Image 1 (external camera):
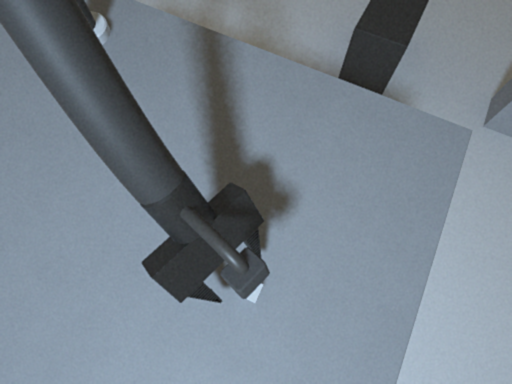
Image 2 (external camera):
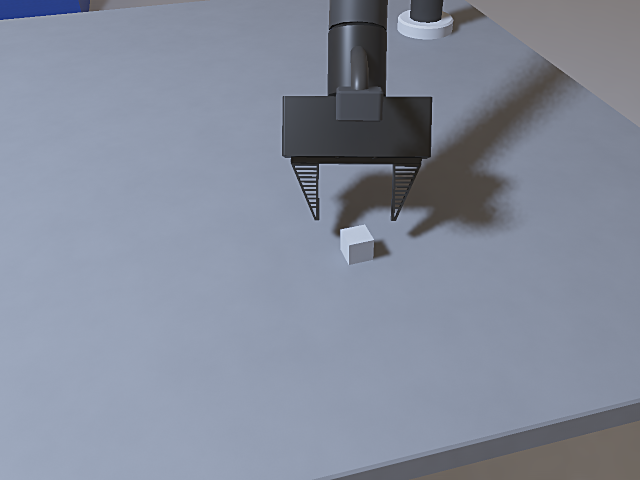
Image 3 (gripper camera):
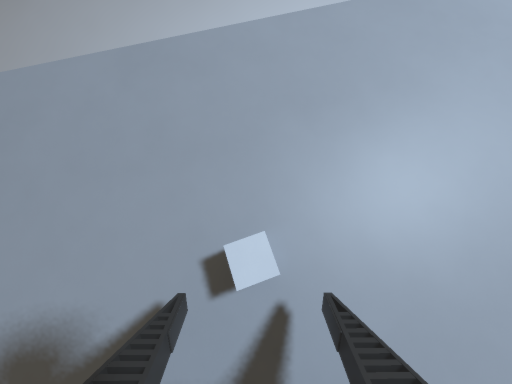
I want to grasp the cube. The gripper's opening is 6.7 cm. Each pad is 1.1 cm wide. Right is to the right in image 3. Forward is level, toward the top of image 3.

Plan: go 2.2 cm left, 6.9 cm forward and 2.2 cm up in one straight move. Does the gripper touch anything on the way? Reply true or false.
false
